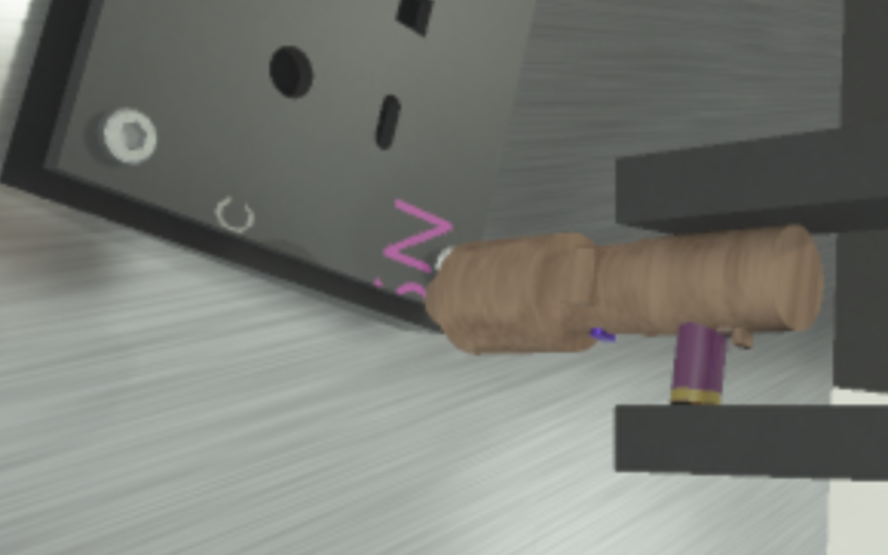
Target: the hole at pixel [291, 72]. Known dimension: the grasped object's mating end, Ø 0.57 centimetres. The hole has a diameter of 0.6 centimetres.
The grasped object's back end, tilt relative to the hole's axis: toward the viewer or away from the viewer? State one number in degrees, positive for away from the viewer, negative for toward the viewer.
0.7
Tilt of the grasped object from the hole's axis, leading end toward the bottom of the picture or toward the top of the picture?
Down
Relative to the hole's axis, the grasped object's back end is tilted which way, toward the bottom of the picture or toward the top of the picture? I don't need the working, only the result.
Up
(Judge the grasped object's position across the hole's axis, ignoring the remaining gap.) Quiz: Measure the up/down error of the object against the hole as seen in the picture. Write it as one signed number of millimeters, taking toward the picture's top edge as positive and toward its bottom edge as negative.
-25.8 mm
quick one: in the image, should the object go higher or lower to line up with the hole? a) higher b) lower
a
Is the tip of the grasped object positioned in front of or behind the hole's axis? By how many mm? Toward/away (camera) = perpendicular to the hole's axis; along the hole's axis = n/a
Behind, 5.5 mm
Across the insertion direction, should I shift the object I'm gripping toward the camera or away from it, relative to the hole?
I should shift it toward the camera.
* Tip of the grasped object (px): (442, 300)
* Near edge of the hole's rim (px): (269, 70)
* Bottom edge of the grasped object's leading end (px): (445, 325)
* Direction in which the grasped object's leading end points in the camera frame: [-0.84, 0.02, 0.53]
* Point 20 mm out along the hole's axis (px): (413, 63)
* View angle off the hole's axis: 37.8 deg
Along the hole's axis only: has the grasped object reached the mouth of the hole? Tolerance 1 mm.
No
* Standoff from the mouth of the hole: 17.6 mm
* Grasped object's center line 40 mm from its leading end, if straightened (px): (737, 322)
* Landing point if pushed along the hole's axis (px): (339, 293)
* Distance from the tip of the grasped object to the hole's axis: 26.4 mm
